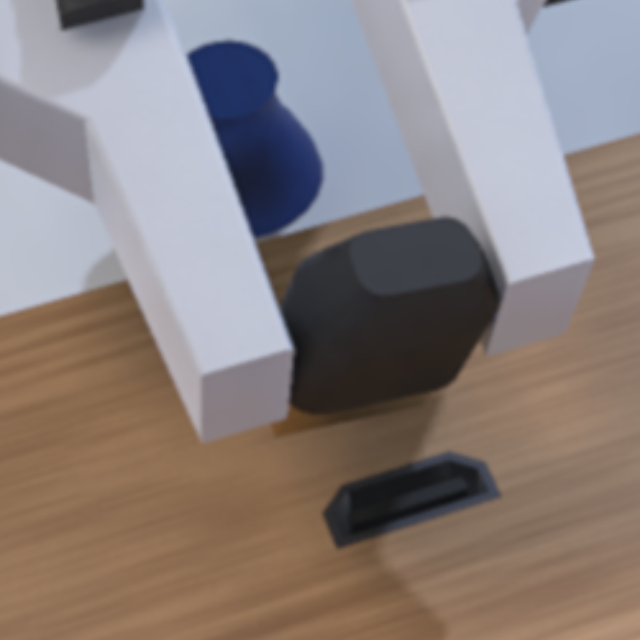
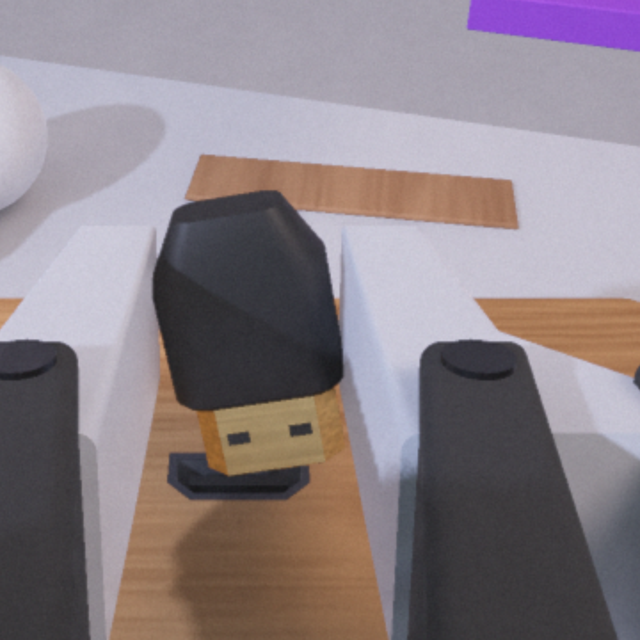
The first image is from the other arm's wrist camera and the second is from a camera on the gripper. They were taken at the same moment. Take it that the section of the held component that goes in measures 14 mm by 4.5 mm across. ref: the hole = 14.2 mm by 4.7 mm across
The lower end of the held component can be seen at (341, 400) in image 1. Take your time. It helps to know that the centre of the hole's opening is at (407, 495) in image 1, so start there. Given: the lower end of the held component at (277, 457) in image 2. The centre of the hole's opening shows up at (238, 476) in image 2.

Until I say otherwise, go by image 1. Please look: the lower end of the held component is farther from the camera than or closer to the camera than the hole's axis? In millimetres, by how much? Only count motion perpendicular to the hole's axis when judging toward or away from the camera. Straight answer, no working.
Farther, 4.1 mm
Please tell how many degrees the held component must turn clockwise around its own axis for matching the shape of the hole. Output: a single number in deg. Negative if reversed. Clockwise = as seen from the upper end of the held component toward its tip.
0
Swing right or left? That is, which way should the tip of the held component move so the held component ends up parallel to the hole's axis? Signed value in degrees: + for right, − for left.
14
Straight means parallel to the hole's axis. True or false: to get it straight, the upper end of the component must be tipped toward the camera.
False
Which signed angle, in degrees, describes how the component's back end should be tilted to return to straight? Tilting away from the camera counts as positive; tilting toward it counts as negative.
+12°
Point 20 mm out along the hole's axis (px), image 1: (401, 363)
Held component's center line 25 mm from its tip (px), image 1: (407, 270)
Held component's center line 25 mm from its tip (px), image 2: (231, 232)
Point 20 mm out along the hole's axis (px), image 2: (237, 345)
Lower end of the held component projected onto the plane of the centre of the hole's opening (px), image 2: (275, 517)
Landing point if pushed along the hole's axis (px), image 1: (346, 462)
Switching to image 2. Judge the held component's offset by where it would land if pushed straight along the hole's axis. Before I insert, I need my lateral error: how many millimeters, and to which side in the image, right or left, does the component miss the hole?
4.1 mm, right
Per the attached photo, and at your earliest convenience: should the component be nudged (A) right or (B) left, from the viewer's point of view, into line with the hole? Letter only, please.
B
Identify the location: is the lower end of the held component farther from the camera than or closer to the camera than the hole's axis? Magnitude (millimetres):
Closer, 5.4 mm
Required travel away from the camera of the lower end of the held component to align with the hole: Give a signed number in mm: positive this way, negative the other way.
5.4
